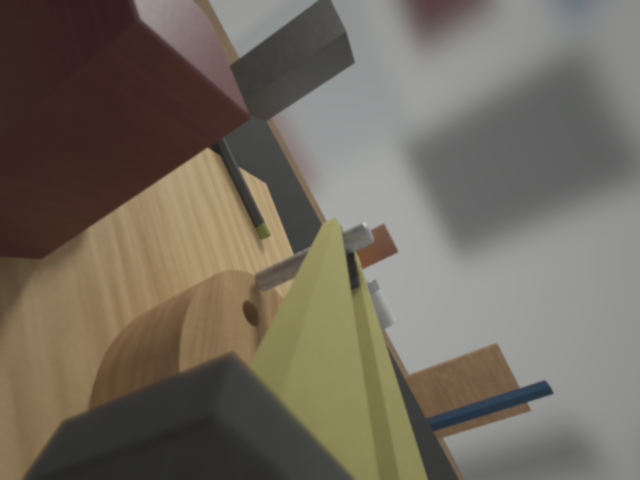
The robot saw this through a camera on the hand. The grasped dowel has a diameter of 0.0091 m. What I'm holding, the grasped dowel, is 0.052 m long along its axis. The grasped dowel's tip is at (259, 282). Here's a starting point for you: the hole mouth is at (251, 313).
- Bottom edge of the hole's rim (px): (257, 325)
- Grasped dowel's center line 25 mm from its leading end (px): (310, 259)
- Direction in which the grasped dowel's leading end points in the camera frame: [-0.88, 0.41, 0.24]
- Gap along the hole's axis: 2 mm
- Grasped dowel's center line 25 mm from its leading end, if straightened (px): (309, 257)
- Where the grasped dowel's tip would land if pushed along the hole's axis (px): (255, 284)
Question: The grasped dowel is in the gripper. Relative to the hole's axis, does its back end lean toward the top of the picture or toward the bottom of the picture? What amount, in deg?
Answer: Down, 2 degrees
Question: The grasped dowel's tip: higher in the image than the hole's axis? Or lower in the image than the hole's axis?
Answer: Higher
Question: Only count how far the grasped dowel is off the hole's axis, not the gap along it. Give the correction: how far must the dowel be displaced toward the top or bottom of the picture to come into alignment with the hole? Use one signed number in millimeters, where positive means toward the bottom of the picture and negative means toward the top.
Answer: +10 mm
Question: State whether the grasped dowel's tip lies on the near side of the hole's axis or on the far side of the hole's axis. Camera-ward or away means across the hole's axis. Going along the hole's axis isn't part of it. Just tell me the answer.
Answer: Far side
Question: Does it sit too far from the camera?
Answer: Yes.
